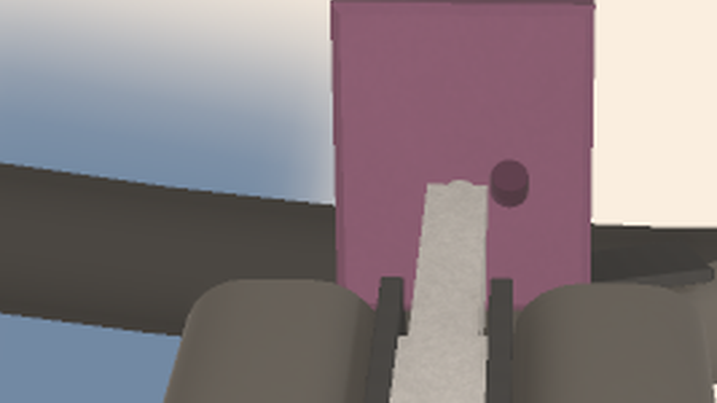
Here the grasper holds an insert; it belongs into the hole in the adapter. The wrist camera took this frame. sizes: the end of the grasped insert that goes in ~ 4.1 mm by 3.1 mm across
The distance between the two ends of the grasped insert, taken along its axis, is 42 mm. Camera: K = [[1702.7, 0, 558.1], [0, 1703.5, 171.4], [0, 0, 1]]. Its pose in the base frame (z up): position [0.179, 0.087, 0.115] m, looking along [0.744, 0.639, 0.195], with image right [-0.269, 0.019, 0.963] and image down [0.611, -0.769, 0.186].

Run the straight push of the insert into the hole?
Not yet. Swing the insert's back end 10° toward the camera, pivoting on its leading end. Move the insert 4.0 mm right and 5.2 mm away from the camera. Then guide it straight in.
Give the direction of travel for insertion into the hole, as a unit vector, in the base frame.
[0.54, 0.83, 0.13]
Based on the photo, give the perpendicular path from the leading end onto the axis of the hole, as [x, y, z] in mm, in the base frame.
[3.6, -3.1, 4.6]
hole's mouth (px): x=509, y=183
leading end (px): x=460, y=202
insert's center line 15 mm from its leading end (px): x=451, y=298
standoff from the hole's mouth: 23.5 mm
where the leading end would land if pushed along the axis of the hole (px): x=472, y=125
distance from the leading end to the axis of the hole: 6.6 mm
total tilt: 10°
